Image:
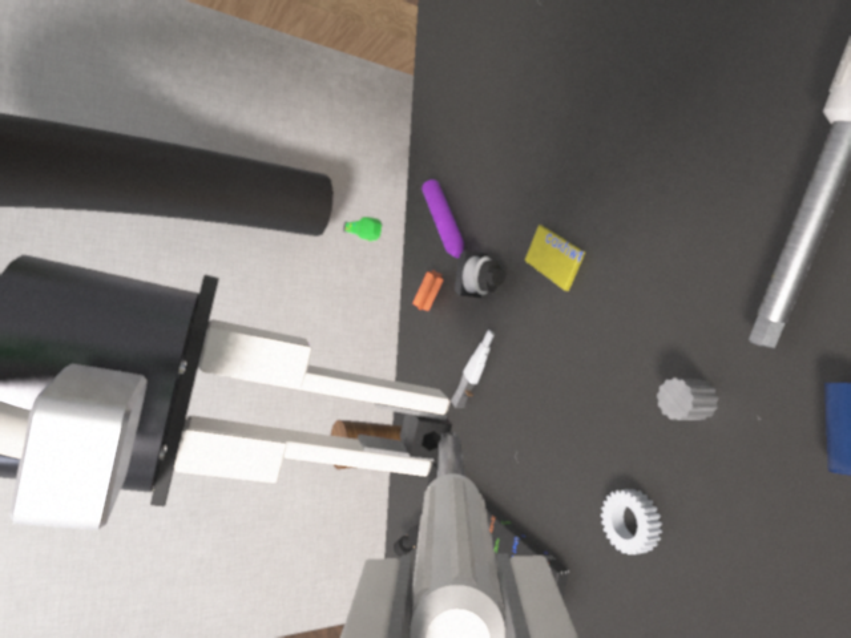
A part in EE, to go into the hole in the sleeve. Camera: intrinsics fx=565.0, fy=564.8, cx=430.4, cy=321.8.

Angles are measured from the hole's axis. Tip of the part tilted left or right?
Right

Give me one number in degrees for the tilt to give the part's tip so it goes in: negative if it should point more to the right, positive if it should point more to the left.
+16°

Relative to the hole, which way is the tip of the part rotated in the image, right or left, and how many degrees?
Right, 16 degrees

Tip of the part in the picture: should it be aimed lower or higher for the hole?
higher

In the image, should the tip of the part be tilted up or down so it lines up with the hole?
up

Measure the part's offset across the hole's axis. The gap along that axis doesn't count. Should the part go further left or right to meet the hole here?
left

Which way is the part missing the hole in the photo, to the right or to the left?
It's missing it to the right.

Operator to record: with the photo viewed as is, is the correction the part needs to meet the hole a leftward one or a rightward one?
Leftward
